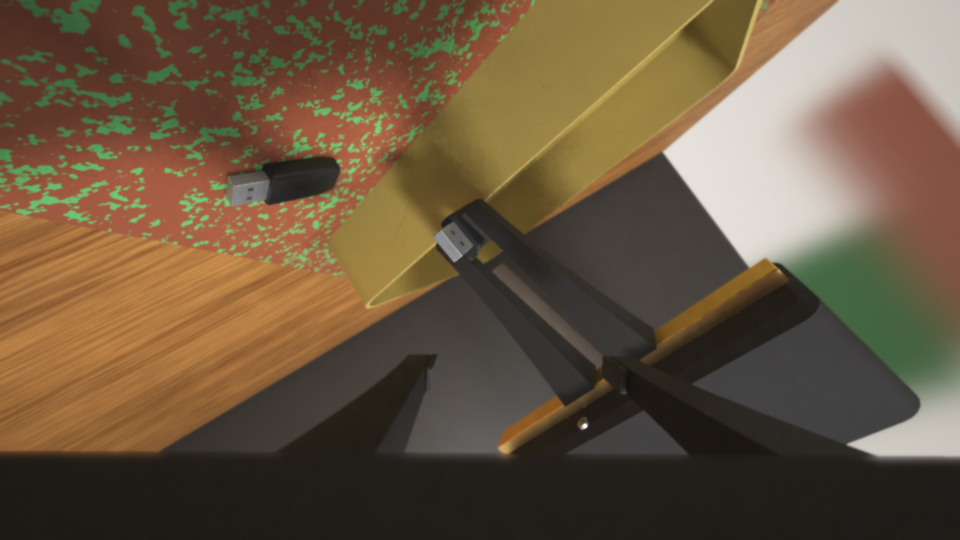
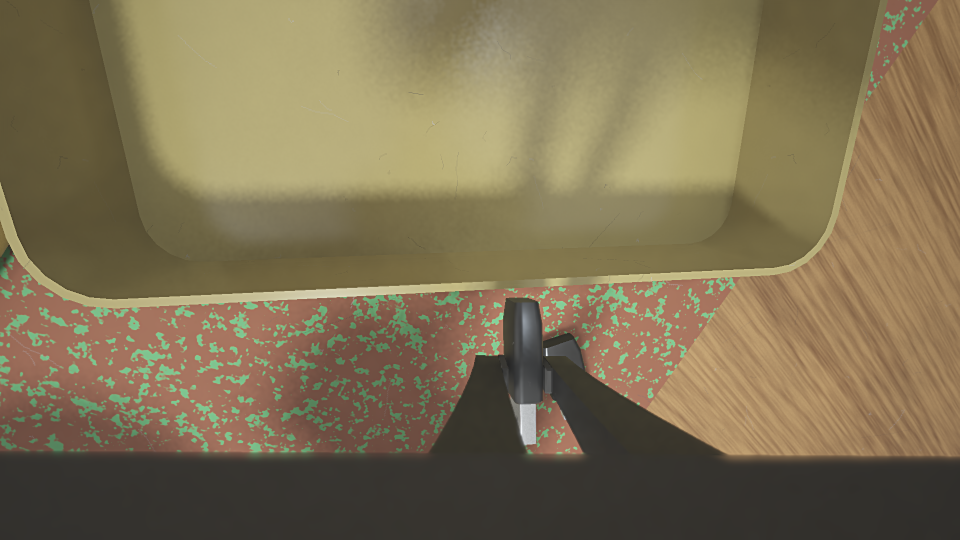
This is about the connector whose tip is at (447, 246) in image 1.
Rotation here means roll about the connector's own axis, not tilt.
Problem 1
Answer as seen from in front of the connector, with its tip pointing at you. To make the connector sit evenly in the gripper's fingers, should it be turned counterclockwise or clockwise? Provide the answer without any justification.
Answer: Counterclockwise
